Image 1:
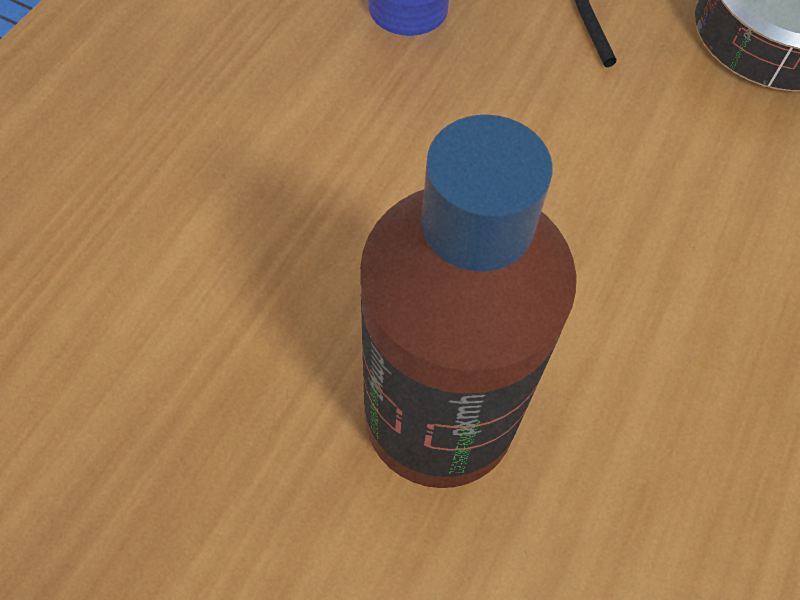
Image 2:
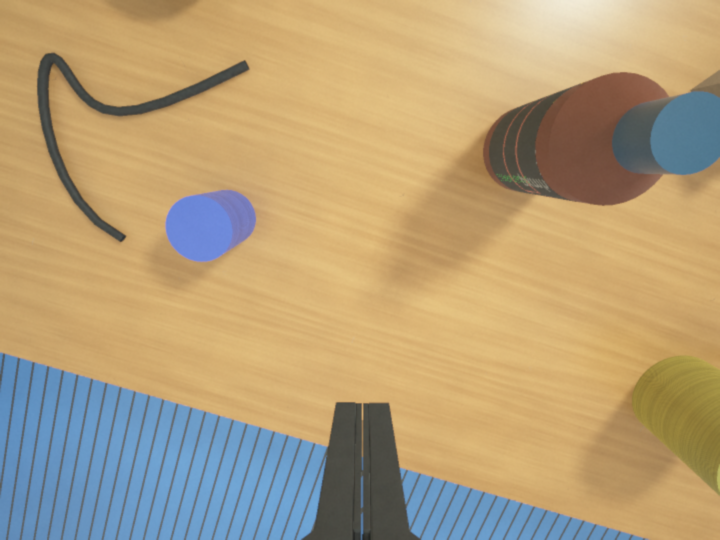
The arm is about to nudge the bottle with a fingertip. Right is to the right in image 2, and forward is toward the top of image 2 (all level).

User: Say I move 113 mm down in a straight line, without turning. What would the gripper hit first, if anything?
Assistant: Nothing
